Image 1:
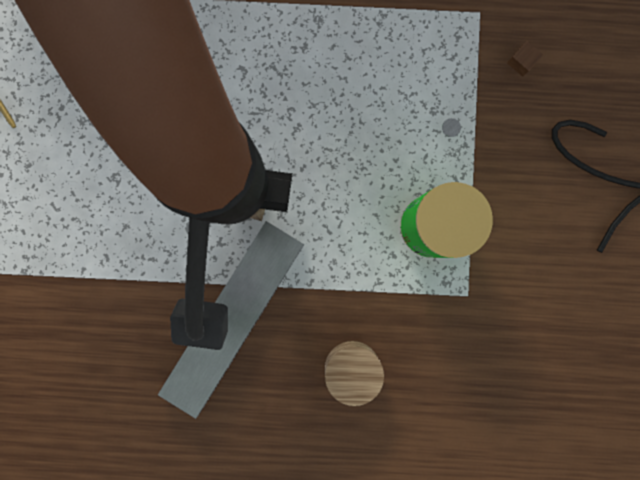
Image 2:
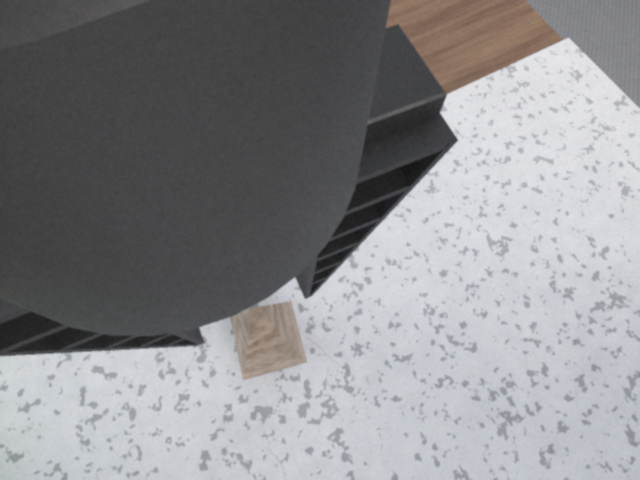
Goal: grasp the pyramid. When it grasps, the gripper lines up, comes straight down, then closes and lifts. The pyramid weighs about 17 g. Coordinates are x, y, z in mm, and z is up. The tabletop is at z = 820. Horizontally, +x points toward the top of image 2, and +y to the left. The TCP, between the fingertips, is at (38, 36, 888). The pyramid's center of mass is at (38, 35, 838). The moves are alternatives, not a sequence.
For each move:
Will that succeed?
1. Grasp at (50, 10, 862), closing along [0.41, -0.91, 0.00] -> No.
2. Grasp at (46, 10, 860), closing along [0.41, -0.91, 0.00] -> No.
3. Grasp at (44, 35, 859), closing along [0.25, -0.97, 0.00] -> Yes.
